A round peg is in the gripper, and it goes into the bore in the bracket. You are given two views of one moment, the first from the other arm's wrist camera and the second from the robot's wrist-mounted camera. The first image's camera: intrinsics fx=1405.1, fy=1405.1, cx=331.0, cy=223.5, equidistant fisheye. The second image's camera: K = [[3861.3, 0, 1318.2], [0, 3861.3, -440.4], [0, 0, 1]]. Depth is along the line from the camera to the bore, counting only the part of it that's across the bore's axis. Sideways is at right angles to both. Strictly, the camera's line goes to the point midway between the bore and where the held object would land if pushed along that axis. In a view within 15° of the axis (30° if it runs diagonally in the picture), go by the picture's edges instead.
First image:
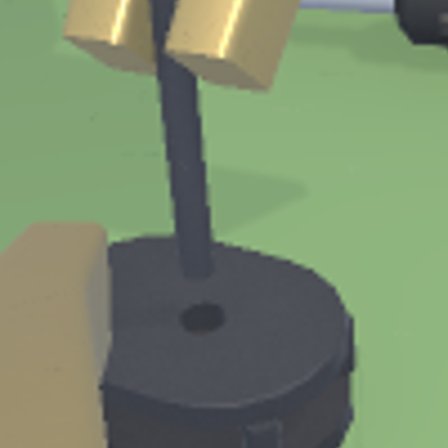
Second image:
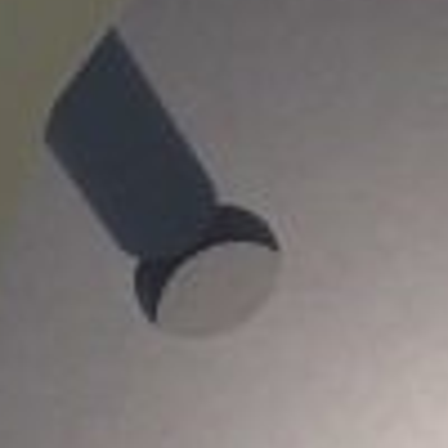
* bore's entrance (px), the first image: (203, 318)
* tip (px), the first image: (197, 268)
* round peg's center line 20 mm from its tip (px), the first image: (184, 145)
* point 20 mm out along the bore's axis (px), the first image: (184, 196)
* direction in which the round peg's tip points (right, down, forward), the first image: [0.03, 0.79, 0.62]
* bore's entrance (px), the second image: (207, 270)
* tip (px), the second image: (163, 210)
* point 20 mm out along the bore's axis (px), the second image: (90, 68)
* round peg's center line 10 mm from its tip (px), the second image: (90, 101)
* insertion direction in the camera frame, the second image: [0.00, 0.57, 0.82]
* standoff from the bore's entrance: 7.9 mm
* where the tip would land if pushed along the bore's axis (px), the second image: (206, 285)
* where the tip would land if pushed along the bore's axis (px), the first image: (204, 314)
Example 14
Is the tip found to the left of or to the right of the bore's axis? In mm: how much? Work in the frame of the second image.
left, 0.3 mm
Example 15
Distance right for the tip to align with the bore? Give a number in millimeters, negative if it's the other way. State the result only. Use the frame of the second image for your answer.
0.3
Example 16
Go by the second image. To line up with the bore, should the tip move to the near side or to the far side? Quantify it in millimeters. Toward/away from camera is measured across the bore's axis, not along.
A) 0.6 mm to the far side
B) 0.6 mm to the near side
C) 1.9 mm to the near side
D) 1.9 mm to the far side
A
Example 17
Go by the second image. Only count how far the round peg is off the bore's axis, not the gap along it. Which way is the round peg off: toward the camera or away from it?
Toward the camera, 0.6 mm.
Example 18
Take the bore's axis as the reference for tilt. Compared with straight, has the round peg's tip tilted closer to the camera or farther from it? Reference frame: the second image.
Closer to the camera.
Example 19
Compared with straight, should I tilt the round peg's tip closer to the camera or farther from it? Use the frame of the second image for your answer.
Farther from the camera.
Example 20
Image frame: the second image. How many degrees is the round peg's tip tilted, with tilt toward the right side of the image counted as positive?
2°
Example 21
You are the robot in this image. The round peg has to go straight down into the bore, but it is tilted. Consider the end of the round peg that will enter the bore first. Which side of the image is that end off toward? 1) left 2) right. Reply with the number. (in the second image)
2
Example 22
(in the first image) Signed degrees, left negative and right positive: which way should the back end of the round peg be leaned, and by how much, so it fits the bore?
-2°
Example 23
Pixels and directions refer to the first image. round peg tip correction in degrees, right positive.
2
